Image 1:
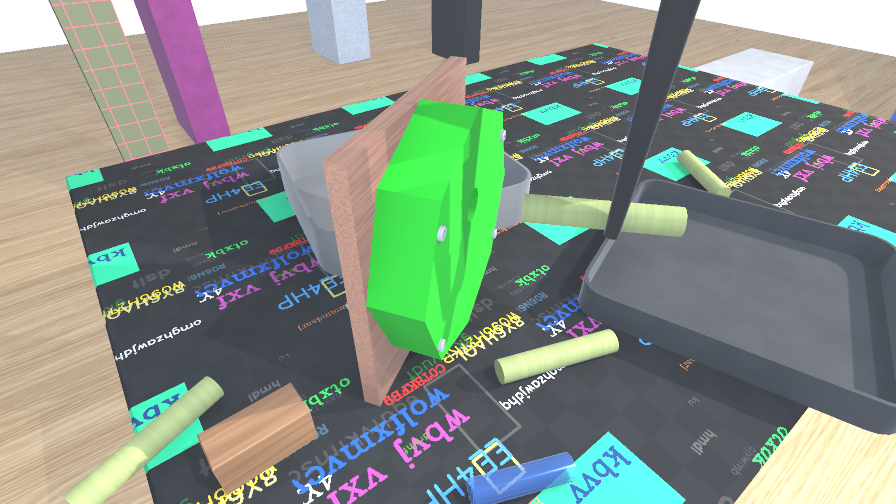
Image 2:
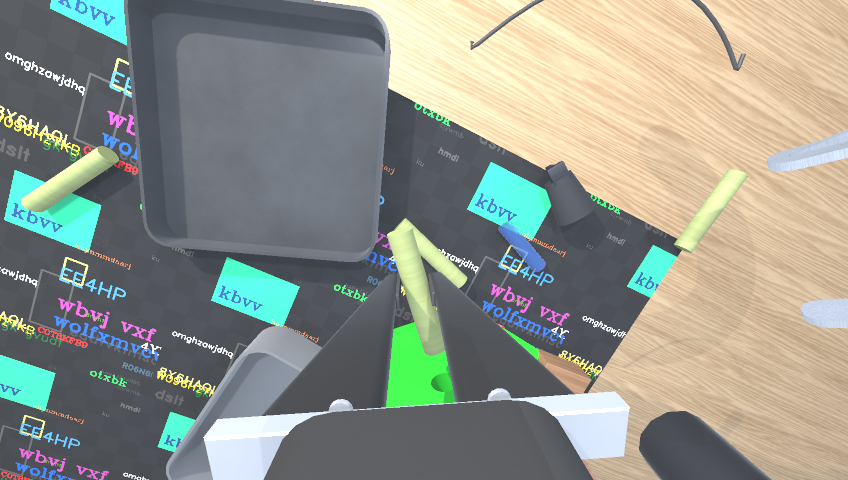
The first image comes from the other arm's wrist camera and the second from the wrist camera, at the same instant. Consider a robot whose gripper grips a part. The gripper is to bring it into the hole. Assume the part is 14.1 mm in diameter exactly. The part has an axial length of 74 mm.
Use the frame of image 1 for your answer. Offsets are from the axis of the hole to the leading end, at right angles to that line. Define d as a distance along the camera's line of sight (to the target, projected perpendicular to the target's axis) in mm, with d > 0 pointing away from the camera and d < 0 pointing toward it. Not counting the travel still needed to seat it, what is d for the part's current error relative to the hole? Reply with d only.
1.9
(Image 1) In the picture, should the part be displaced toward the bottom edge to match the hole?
Yes
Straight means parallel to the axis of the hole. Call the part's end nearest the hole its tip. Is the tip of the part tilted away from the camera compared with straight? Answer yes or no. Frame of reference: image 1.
no
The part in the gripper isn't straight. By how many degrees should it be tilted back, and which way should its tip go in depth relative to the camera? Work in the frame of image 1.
7°, tip away from the camera
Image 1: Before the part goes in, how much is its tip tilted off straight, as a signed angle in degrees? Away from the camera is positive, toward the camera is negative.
-7°
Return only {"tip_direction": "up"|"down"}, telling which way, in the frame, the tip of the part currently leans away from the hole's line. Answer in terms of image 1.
{"tip_direction": "down"}
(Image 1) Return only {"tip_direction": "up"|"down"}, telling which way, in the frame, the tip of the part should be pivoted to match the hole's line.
{"tip_direction": "up"}
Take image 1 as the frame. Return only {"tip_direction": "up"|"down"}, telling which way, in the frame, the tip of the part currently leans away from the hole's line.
{"tip_direction": "down"}
